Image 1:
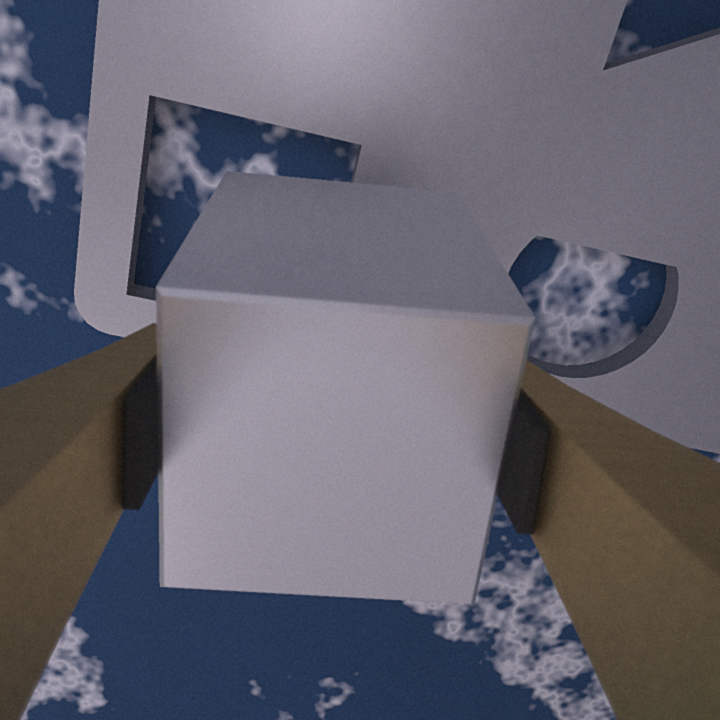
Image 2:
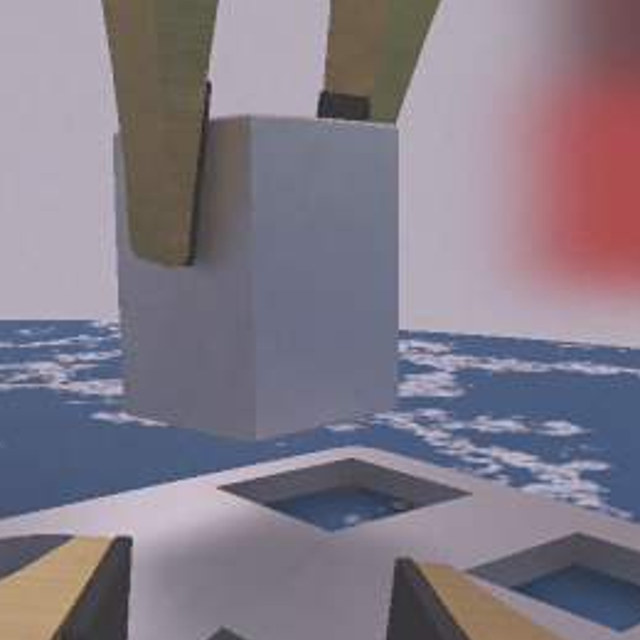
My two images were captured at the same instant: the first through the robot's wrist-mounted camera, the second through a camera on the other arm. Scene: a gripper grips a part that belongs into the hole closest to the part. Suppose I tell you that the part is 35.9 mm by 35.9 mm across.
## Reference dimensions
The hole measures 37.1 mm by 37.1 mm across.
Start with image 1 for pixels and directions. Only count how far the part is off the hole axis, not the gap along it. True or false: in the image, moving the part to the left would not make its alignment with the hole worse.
True
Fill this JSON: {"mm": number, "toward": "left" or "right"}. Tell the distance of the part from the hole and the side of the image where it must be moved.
{"mm": 18.0, "toward": "left"}
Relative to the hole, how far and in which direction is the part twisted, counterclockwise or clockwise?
It's twisted 8° counterclockwise.
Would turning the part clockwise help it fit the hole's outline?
Yes.
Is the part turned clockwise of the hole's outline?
No.
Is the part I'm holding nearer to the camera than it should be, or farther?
It's farther than it should be.
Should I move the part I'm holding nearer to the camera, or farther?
I should move it nearer.
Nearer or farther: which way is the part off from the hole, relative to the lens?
Farther
